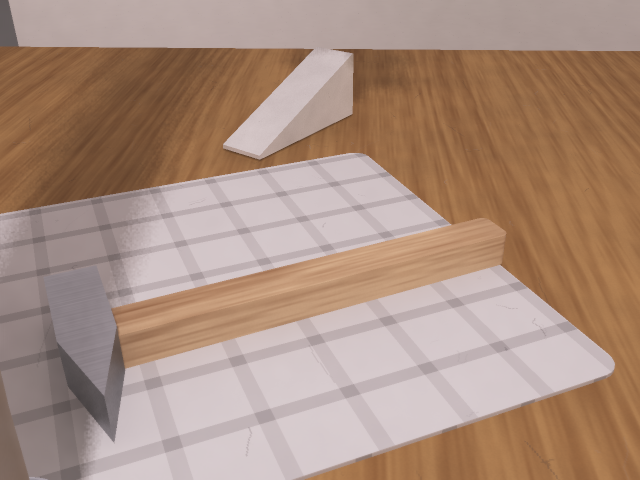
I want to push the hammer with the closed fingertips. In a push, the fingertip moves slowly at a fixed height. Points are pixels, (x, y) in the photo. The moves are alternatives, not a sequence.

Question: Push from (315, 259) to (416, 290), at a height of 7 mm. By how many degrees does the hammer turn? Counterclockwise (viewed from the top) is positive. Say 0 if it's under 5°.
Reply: -16

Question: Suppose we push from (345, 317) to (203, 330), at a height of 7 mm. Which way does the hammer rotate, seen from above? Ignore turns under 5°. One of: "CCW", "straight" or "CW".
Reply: CCW

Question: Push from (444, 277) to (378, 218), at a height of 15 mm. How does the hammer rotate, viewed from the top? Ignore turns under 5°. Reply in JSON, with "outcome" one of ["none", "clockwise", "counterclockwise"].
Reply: {"outcome": "counterclockwise"}

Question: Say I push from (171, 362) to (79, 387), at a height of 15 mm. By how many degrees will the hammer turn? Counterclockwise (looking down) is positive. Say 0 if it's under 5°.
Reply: -20

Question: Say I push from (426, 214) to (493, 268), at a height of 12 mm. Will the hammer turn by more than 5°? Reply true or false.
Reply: true

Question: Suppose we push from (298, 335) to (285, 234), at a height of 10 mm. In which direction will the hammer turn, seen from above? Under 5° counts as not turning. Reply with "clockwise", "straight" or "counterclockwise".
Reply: counterclockwise

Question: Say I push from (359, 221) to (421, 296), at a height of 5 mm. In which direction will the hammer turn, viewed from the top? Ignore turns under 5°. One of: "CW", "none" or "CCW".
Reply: CW

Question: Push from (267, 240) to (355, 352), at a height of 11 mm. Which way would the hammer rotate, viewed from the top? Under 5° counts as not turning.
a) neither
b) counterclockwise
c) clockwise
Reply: c

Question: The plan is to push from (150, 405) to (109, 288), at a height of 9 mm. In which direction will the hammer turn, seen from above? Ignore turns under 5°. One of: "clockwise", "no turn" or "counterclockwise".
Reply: counterclockwise

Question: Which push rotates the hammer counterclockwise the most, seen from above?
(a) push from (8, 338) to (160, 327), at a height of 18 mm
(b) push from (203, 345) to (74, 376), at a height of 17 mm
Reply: (a)
